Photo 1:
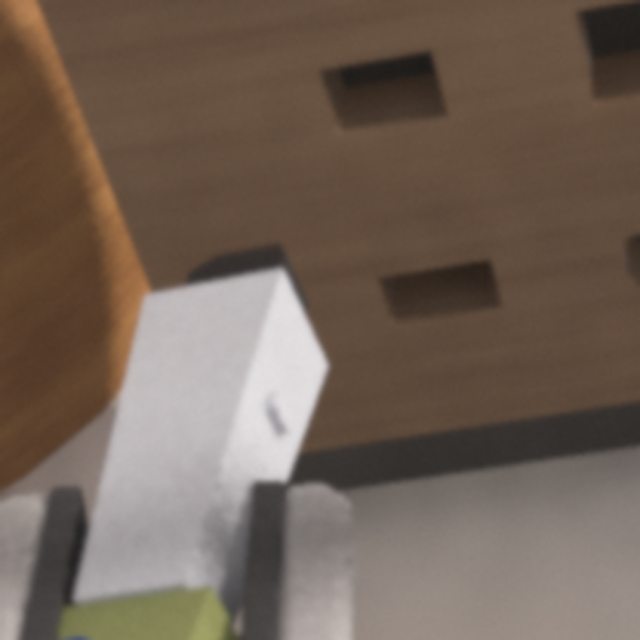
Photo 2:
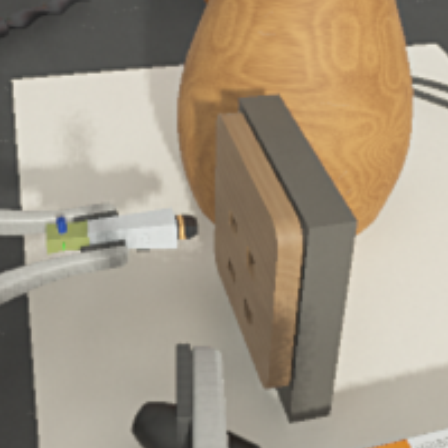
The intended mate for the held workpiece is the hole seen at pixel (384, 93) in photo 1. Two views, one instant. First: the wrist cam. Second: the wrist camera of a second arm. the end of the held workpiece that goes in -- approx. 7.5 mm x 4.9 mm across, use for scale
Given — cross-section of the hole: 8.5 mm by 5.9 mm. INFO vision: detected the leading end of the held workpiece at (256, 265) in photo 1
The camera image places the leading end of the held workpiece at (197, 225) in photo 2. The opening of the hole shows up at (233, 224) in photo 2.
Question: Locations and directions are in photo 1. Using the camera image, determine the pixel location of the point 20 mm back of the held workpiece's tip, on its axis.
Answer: (200, 456)
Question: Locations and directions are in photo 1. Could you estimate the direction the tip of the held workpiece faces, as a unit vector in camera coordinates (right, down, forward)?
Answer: [0.09, -0.60, 0.80]
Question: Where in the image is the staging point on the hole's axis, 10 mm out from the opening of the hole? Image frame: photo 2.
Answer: (201, 228)
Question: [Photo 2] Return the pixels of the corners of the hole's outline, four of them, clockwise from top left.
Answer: (229, 208), (237, 225), (236, 240), (229, 223)
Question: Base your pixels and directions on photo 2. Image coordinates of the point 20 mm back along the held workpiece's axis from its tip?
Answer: (135, 231)
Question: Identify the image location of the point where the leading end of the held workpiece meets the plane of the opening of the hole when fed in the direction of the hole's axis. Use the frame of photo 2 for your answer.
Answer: (223, 221)
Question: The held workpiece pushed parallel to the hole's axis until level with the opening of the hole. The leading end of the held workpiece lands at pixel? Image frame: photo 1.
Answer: (267, 197)
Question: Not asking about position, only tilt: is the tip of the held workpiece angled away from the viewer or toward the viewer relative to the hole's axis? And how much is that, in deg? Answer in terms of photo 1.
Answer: Toward, 1.8°
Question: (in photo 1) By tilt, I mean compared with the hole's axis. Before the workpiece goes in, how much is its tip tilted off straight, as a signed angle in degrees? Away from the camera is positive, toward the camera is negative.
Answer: -1.8°
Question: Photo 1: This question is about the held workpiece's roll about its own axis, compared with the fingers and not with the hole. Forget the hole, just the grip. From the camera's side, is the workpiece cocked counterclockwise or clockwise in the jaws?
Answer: counterclockwise
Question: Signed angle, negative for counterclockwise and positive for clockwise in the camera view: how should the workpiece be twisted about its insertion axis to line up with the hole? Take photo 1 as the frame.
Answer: 5.5°
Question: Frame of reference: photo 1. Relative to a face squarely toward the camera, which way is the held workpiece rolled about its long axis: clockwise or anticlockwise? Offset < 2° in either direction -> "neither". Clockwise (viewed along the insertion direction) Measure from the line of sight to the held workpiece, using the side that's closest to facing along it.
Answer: Anticlockwise
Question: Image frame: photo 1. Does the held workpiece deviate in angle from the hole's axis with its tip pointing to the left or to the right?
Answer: Right
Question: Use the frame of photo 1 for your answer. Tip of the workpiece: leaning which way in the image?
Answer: Right
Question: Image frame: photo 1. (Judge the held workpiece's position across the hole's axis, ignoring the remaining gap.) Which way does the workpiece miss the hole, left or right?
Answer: left
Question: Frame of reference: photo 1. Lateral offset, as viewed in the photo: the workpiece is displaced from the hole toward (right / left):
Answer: Left
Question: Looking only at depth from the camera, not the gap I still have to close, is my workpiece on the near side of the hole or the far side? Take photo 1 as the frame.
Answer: It's on the far side.
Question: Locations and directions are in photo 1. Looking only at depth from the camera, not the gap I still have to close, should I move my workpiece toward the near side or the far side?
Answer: Toward the near side.
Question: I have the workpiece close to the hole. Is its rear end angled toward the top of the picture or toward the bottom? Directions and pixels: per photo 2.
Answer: Top
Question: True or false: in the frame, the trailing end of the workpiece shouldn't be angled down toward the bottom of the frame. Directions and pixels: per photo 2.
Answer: False
